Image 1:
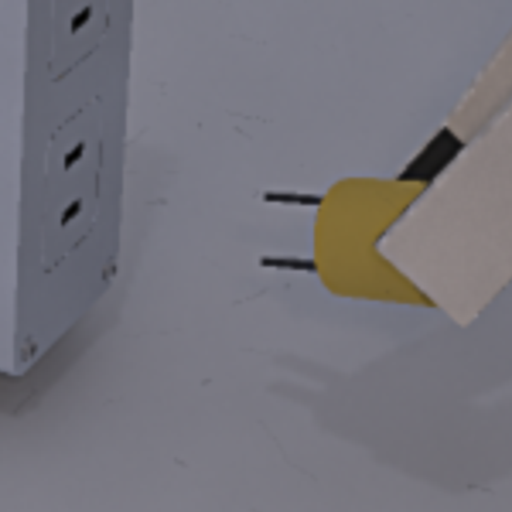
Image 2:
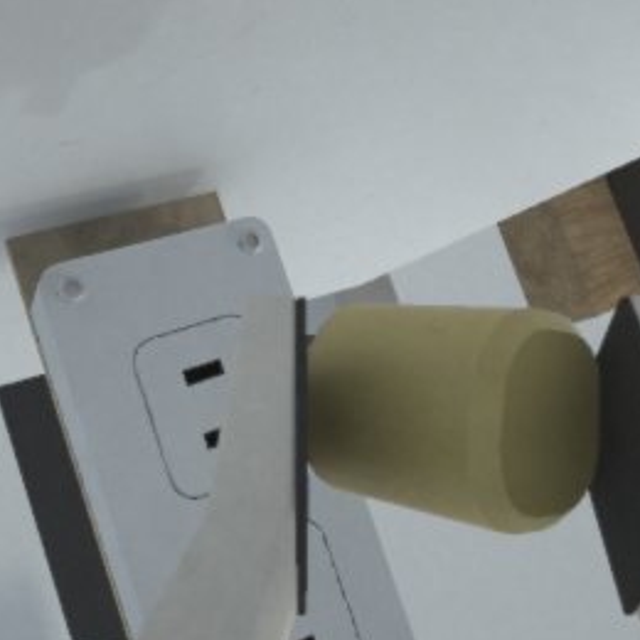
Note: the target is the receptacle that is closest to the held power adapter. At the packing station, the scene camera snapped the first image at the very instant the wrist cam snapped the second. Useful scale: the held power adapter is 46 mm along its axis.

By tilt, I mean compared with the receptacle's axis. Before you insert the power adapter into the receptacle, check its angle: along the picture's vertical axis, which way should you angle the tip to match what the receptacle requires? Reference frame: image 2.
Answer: Down

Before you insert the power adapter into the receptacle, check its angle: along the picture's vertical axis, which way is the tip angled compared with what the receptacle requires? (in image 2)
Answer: Up

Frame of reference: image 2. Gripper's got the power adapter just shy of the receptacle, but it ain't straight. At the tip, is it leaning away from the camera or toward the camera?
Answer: Toward

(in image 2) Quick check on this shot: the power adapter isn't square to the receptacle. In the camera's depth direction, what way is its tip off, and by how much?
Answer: Toward the camera, 16.9°

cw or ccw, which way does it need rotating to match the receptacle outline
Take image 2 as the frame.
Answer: ccw

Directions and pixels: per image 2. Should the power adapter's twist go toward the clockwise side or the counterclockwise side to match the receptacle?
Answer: counterclockwise

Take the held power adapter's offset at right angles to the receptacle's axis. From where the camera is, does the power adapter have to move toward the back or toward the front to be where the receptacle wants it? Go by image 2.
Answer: back

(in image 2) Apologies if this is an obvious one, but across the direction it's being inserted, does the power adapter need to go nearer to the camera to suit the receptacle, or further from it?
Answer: further

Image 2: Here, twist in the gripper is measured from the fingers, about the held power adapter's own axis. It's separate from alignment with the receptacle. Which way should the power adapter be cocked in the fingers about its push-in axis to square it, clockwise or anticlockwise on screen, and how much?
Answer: anticlockwise, 7.5°

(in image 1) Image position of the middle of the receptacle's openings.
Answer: (72, 184)

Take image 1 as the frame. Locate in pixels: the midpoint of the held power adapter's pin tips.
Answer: (272, 228)

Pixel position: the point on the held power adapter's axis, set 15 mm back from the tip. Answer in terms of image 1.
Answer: (330, 234)

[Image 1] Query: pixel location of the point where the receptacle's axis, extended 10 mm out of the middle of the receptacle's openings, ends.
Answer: (117, 196)

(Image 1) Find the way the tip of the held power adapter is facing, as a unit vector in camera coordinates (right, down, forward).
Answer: [-0.75, -0.08, 0.66]

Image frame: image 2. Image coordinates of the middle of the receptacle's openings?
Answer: (214, 403)

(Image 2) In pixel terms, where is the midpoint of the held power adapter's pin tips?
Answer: (261, 381)

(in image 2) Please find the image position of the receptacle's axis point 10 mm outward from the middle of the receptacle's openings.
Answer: (229, 398)

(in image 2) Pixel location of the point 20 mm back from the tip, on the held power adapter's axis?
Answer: (364, 395)

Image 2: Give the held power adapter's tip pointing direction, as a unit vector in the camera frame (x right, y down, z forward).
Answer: [-0.68, 0.00, 0.74]

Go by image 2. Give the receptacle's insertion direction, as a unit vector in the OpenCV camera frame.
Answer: [-0.37, 0.23, 0.90]

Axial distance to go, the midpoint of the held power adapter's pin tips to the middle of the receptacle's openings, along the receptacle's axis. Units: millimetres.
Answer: 41.5 mm

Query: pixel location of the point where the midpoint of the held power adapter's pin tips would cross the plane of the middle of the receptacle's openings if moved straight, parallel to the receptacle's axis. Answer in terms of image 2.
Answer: (191, 407)

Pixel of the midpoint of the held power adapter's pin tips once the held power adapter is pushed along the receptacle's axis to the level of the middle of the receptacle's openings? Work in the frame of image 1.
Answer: (82, 178)

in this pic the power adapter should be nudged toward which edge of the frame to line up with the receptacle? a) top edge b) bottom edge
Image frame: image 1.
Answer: b

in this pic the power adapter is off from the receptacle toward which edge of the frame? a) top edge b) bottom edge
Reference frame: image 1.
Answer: a

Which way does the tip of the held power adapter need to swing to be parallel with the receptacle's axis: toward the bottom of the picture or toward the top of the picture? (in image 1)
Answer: up

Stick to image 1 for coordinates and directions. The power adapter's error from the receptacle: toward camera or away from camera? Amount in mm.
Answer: Away from camera, 4.3 mm.

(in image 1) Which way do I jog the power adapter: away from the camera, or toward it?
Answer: toward
